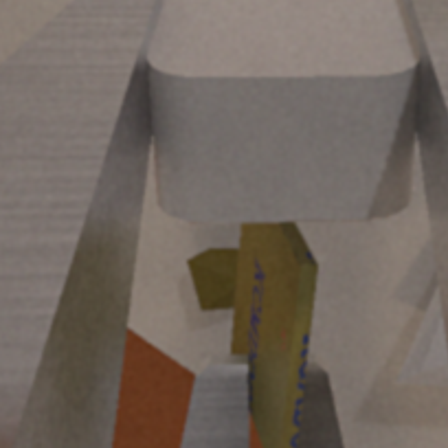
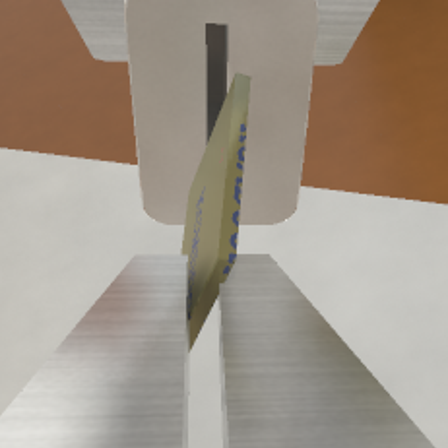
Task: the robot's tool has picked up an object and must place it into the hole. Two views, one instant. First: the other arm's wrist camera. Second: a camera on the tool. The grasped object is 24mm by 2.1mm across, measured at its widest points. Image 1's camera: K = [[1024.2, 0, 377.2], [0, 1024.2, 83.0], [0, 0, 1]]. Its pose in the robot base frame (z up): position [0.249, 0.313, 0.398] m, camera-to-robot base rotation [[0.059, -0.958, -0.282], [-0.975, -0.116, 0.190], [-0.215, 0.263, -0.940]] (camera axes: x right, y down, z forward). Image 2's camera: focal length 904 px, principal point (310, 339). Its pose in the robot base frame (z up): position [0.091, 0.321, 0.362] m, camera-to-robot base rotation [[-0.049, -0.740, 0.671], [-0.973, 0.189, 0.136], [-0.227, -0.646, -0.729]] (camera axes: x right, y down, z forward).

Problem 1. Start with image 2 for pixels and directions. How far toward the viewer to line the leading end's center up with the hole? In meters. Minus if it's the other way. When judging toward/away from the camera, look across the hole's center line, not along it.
-0.0003

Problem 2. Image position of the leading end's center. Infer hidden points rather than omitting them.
(218, 136)

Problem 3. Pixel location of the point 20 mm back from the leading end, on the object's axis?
(206, 243)

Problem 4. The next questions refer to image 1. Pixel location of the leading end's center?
(279, 207)

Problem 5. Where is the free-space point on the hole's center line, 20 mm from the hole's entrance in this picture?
(280, 281)

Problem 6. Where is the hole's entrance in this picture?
(279, 137)

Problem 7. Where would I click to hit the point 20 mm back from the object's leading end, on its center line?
(266, 342)

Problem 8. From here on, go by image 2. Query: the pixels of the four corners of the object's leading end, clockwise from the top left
(235, 71), (251, 75), (202, 193), (189, 189)

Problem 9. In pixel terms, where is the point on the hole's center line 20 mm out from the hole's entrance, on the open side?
(219, 193)

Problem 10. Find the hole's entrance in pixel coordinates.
(216, 95)

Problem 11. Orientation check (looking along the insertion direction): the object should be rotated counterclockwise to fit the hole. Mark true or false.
True

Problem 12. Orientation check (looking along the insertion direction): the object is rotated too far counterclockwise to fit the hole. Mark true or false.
False

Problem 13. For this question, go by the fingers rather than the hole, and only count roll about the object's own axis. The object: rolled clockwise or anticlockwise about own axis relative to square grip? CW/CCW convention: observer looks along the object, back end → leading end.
clockwise

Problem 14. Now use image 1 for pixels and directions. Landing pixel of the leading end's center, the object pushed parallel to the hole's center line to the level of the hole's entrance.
(279, 138)

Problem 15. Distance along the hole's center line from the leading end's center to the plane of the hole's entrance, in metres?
0.0093 m

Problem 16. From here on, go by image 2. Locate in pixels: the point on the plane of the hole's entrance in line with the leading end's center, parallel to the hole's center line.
(216, 93)

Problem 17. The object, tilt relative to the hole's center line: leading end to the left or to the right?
right

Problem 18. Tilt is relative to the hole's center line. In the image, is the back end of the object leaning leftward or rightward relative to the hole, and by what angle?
Leftward, 6°
